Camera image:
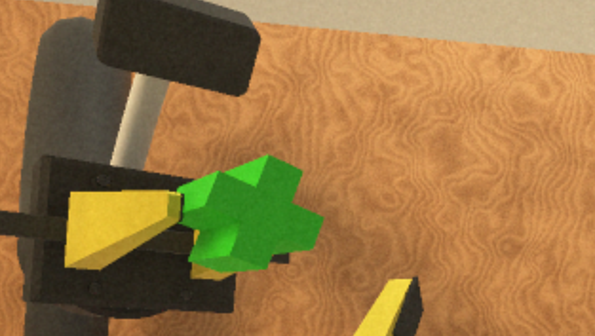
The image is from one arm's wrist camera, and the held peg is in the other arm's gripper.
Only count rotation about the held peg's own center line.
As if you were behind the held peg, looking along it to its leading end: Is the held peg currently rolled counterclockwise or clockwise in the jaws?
Counterclockwise

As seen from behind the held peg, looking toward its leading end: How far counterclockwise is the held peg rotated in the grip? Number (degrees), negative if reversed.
16

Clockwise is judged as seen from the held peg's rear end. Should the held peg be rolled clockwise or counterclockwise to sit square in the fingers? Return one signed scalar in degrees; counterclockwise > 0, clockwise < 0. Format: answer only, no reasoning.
-16

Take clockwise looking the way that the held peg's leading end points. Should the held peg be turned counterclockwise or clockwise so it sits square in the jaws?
Clockwise
